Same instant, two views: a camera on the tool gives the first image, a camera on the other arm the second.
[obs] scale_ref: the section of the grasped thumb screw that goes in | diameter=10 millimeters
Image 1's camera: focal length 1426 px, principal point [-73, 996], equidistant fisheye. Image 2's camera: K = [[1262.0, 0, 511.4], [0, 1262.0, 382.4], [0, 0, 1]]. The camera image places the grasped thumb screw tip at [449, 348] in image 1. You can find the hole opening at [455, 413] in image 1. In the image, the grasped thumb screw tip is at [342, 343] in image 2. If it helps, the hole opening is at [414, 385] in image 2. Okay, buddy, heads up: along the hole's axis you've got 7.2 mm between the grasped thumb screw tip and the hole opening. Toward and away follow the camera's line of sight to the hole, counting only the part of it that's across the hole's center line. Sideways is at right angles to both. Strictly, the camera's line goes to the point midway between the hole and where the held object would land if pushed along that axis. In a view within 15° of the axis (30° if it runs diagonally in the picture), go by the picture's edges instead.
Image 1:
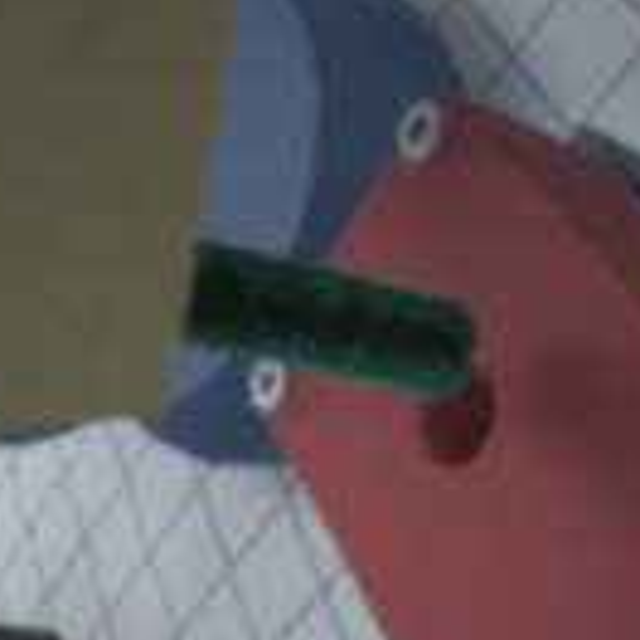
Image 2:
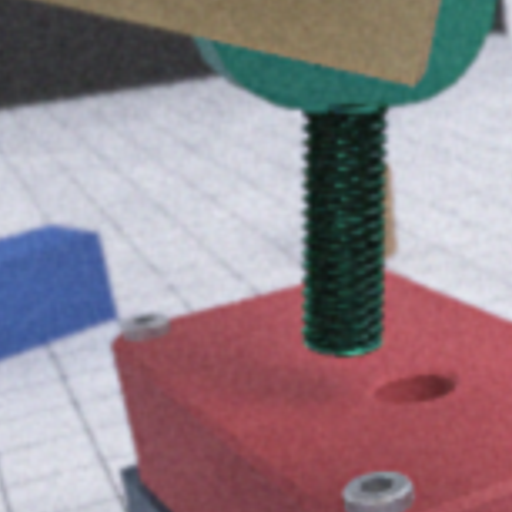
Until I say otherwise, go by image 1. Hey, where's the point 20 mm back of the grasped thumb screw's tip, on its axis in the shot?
[252, 304]
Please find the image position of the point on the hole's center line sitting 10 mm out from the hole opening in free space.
[376, 391]
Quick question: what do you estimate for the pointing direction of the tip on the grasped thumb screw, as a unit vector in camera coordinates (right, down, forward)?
[0.97, 0.01, 0.22]
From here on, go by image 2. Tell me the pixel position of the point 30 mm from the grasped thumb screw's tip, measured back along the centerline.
[345, 88]
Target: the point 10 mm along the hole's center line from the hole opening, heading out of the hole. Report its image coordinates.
[403, 308]
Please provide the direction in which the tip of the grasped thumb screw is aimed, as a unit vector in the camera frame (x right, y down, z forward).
[-0.06, 0.92, 0.39]
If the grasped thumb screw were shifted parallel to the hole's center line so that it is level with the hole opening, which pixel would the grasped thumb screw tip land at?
[351, 398]
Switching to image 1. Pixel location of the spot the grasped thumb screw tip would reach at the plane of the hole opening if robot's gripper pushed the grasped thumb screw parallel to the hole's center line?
[505, 367]
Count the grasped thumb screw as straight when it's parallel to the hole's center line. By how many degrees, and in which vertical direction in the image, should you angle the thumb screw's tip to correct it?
3° down
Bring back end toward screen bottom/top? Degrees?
Toward screen top, 3°
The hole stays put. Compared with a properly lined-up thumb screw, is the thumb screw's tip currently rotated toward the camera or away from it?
The tip is rotated 8° toward the camera.
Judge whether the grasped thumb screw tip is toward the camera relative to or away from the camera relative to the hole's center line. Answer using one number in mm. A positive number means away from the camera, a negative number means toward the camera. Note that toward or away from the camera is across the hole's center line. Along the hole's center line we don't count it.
-5
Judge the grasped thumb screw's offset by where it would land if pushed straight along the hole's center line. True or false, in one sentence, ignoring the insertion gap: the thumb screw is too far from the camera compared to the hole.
False, it is not too far from the camera.
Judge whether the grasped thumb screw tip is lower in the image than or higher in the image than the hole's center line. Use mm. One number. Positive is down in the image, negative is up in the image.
-6
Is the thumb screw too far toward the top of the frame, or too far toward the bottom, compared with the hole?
Too far toward the top
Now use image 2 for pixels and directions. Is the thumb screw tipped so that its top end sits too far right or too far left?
right
